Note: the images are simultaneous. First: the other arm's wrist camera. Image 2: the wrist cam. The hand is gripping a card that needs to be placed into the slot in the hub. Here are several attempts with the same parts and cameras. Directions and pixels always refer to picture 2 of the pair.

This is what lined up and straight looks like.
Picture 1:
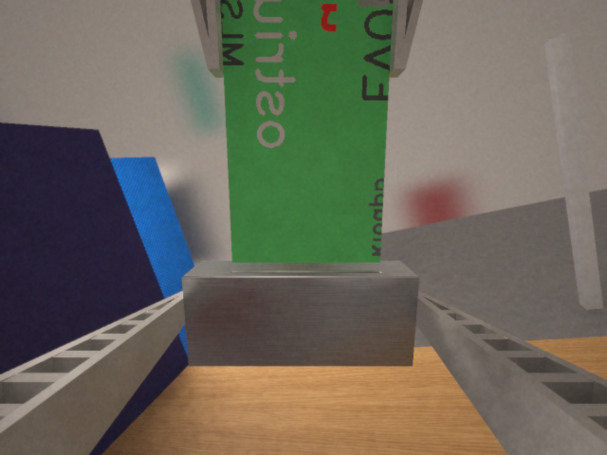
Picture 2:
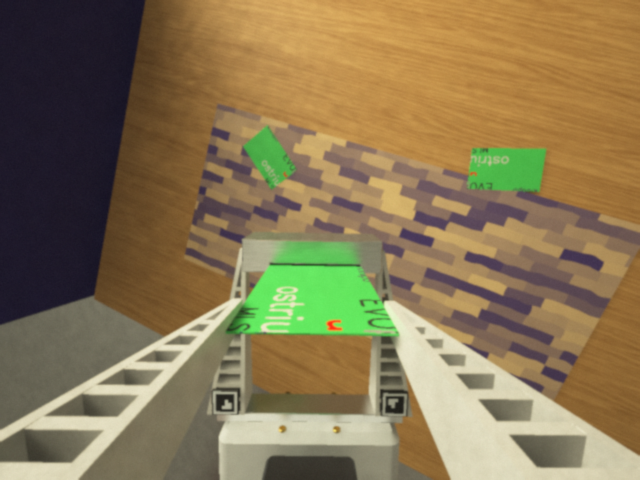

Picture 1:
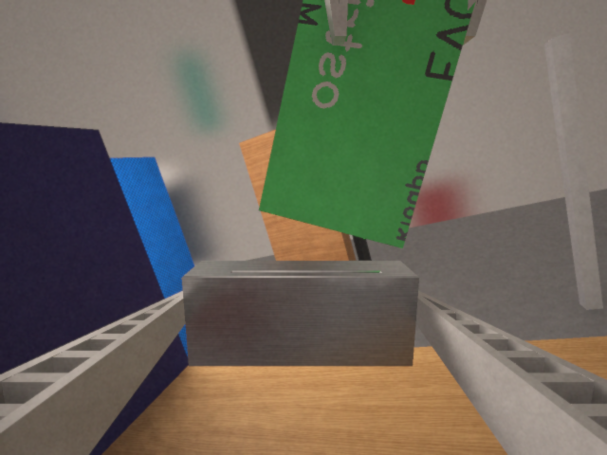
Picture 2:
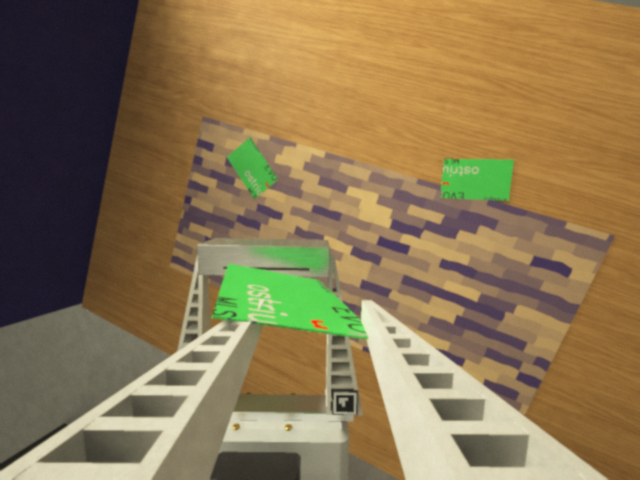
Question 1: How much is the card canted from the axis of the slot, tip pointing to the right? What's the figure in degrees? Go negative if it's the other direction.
-13
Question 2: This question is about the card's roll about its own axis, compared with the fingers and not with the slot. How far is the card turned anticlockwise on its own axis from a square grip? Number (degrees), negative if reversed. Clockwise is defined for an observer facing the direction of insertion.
-12
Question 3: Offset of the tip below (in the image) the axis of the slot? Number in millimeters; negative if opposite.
-1
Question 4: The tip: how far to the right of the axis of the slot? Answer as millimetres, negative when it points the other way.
8
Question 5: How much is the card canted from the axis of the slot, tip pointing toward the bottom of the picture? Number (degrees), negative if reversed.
1

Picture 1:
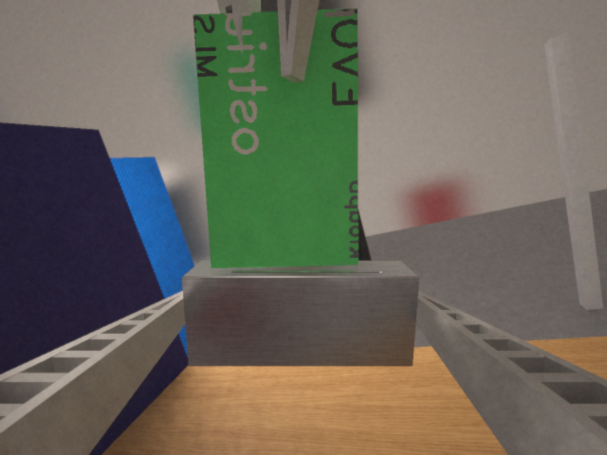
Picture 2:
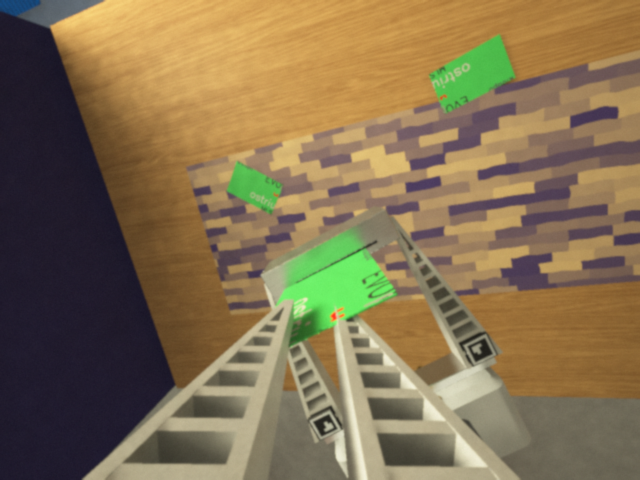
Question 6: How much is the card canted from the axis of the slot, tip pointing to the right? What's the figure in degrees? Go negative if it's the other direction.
3
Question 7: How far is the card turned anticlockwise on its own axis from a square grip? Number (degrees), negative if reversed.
29
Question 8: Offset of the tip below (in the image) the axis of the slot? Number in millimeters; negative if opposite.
4
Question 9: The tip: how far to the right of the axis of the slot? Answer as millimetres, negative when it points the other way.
-7
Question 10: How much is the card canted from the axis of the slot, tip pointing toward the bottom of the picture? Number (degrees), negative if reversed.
2

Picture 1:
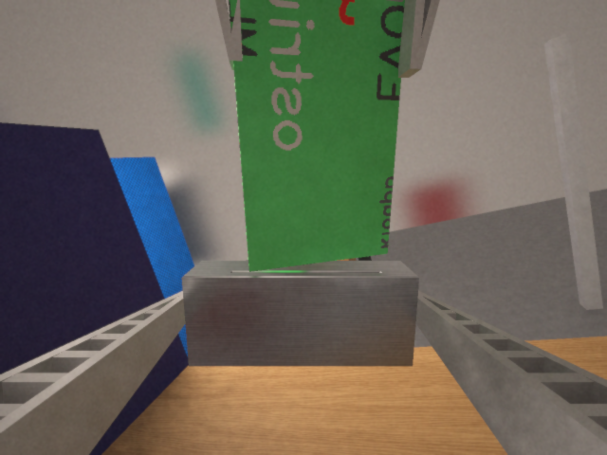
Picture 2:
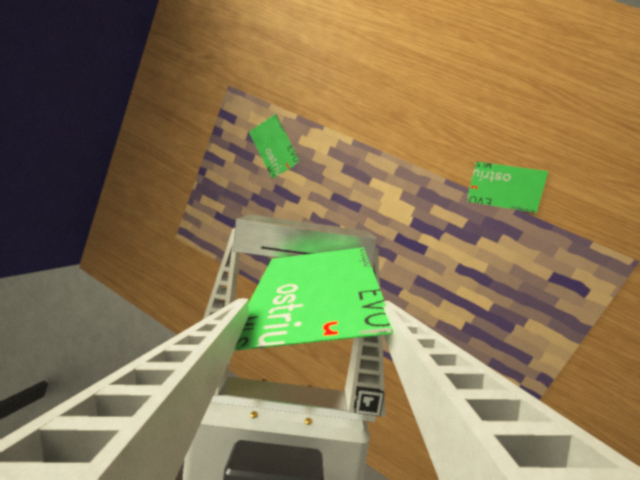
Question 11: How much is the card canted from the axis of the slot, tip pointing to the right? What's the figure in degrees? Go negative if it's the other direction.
2
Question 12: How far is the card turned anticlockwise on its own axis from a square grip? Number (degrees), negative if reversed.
9
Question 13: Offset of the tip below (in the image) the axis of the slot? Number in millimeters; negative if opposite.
-1
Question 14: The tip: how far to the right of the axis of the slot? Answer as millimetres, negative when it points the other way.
6
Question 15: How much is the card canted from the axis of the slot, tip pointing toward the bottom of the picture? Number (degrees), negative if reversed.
-7

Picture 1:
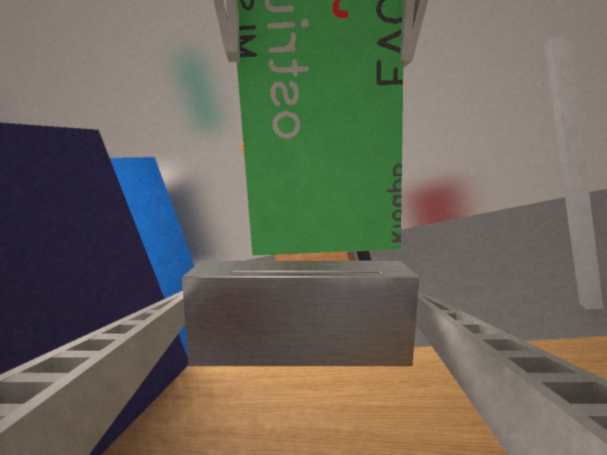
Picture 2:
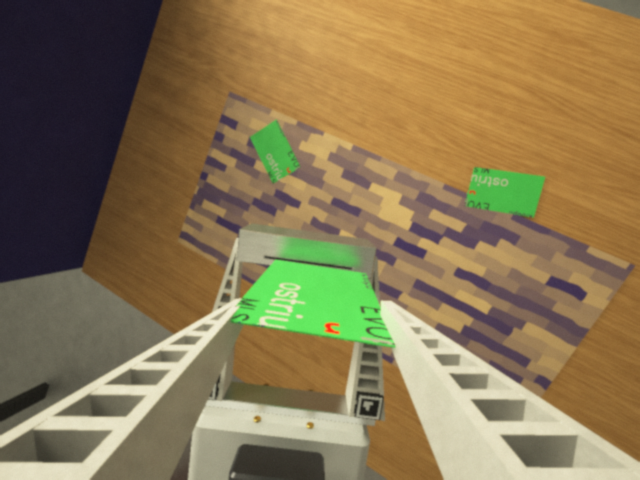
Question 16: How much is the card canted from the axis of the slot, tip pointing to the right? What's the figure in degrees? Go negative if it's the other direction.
3
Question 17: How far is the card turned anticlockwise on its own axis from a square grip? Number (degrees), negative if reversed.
-7
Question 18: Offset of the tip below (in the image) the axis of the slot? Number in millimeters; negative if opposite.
1
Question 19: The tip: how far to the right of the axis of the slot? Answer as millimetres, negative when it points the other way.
7
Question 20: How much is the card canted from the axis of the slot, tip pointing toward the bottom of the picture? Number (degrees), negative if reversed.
0

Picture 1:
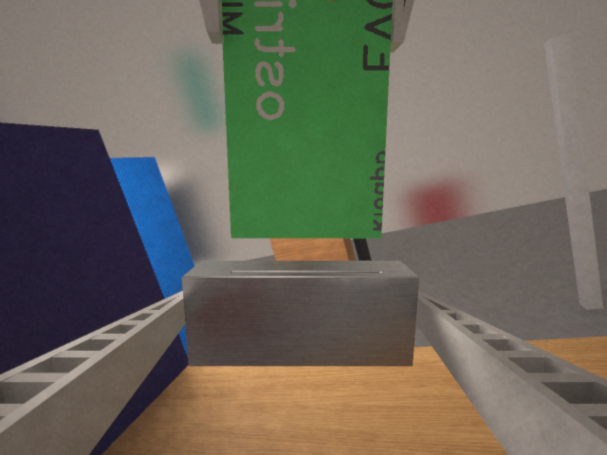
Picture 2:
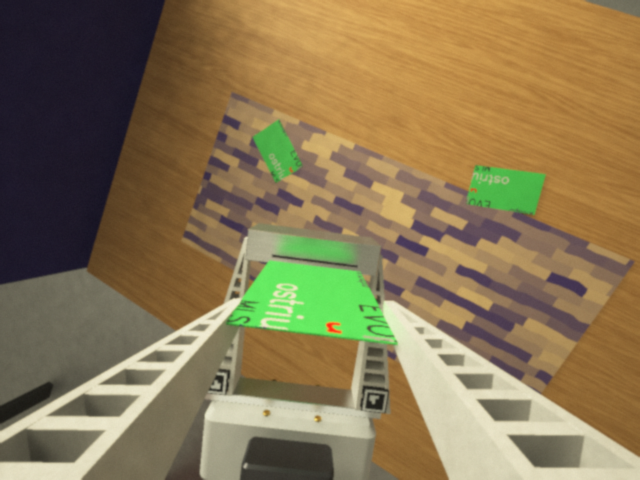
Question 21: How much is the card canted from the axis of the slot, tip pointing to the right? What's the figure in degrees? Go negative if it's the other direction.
0
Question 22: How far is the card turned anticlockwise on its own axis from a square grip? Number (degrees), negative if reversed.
-6
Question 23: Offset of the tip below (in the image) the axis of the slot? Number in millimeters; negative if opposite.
0
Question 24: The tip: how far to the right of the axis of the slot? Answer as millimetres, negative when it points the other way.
0
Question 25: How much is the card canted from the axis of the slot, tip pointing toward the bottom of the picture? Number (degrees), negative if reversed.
0
